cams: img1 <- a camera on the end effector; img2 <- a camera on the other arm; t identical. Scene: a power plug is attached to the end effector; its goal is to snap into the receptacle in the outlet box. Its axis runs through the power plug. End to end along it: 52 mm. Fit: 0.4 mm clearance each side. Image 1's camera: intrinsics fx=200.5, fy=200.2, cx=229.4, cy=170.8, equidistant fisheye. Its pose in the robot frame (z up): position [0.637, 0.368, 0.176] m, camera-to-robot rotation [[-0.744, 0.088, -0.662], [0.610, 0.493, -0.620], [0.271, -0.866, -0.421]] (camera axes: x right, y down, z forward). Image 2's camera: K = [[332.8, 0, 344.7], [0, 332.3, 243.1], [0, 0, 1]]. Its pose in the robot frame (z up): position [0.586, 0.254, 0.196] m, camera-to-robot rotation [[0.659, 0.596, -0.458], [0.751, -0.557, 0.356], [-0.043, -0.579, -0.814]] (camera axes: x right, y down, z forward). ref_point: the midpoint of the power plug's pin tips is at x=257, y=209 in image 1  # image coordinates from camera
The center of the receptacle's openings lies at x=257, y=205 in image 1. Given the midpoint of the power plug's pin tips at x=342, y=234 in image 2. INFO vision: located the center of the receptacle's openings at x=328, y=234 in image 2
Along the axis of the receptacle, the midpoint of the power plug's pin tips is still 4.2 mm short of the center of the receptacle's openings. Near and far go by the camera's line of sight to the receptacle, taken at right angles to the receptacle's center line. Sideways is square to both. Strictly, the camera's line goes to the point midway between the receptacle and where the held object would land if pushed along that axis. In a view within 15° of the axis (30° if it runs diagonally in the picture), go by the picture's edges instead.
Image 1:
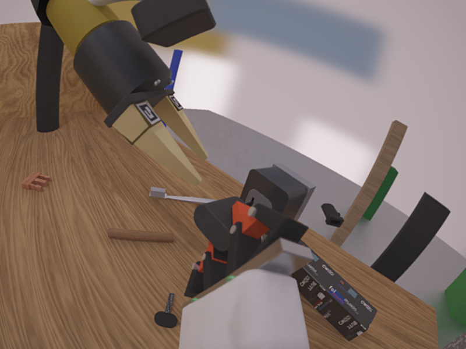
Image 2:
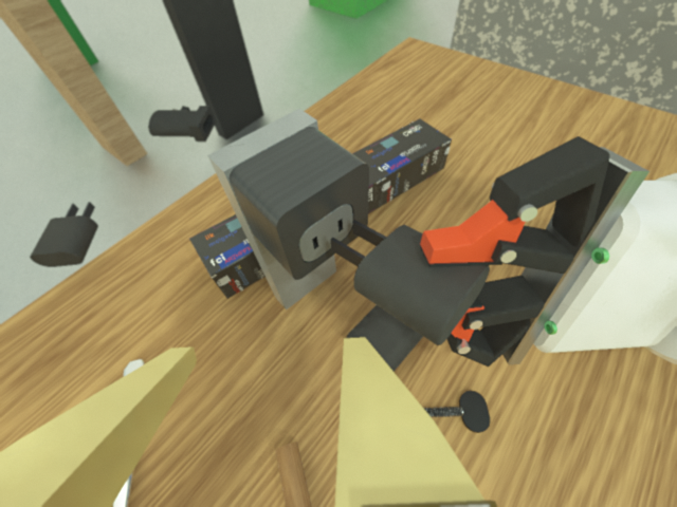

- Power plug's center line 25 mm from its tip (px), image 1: x=238, y=217
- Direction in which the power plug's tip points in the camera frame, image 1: [0.62, -0.05, 0.79]
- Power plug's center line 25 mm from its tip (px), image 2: x=395, y=264
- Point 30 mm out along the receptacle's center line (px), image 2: x=382, y=283
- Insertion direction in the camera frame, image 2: [-0.66, -0.60, 0.46]
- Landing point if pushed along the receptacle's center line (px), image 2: x=335, y=228
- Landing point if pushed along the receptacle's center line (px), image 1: x=260, y=208
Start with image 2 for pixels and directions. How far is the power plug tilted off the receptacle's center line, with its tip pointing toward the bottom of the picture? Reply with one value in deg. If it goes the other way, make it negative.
10
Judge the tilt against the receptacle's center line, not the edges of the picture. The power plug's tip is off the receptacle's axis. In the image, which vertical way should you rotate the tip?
Up
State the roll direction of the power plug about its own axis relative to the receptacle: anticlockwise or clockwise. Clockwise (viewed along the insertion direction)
Clockwise
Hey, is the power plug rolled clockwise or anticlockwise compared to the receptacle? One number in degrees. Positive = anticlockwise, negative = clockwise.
-7
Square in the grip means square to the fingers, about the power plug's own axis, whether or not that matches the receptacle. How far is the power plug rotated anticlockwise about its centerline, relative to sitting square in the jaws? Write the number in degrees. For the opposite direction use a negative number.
10
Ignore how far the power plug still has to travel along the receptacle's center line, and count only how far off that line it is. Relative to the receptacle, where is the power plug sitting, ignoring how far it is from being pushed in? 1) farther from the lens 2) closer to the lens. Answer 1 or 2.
1
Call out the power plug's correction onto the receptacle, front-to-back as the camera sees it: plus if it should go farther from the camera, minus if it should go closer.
-2 mm
